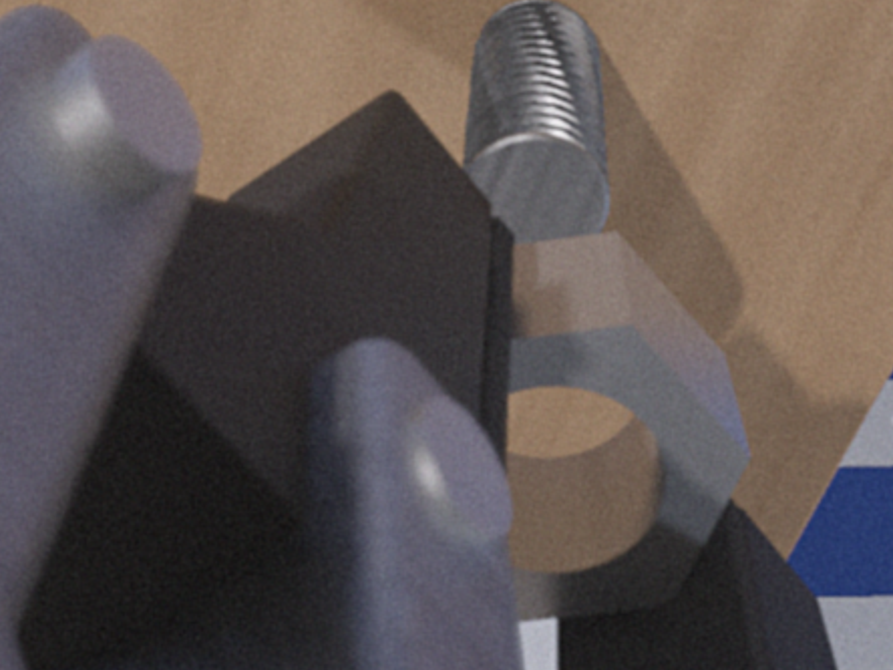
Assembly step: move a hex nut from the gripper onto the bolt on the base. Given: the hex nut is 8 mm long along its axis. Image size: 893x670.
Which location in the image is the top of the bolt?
[534, 202]
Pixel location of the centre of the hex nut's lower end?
[547, 373]
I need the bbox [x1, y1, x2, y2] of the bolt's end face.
[459, 135, 609, 267]
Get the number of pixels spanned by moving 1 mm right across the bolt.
15.6
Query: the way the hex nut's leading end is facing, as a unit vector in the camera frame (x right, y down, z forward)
[0.01, -0.34, 0.94]
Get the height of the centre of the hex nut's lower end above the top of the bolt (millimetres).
19
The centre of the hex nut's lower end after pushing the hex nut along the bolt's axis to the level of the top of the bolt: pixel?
[546, 194]
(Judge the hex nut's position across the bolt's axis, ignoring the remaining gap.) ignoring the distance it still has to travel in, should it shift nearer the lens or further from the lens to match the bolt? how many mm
further from the lens, 1 mm
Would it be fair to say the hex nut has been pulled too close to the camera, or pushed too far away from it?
pulled
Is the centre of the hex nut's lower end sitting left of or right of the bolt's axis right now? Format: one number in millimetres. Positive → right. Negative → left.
1
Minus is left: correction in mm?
-1 mm
